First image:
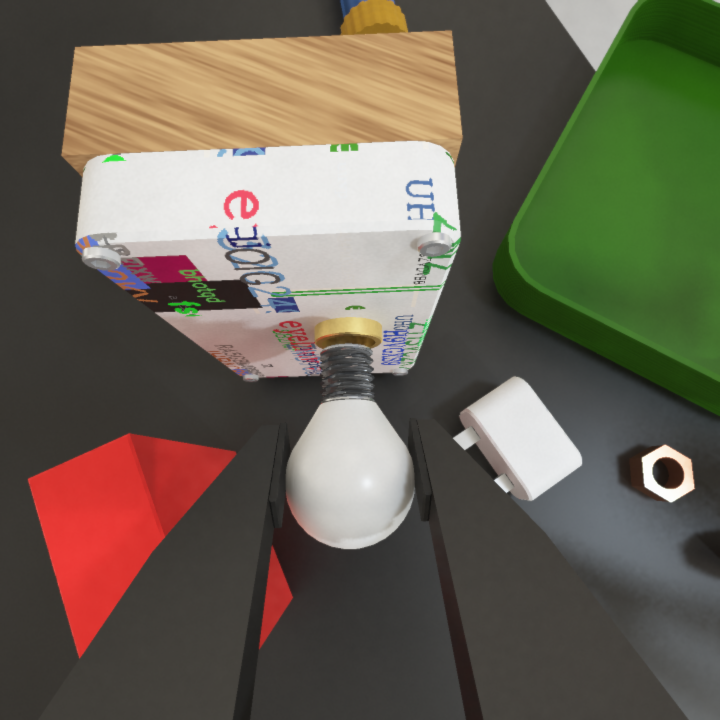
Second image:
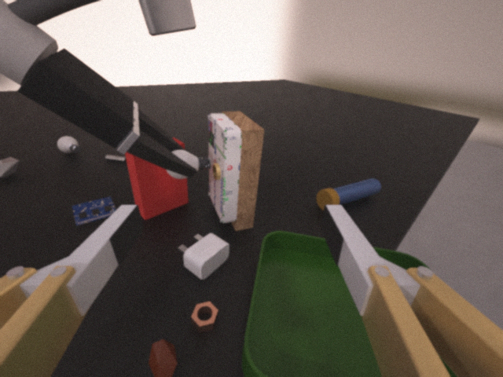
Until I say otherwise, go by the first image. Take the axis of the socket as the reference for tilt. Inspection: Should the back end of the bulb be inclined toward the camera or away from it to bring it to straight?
The back end should be inclined 2° away from the camera.

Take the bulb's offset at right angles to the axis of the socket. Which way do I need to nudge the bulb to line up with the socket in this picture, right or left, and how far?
Right, 1 mm

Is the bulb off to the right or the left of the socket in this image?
The left

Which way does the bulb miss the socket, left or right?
left

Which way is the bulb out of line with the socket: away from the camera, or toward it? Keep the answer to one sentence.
It is out of line toward the camera.

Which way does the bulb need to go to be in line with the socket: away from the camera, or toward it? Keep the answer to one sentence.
It needs to go away from the camera.

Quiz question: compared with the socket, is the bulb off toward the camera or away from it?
Toward it
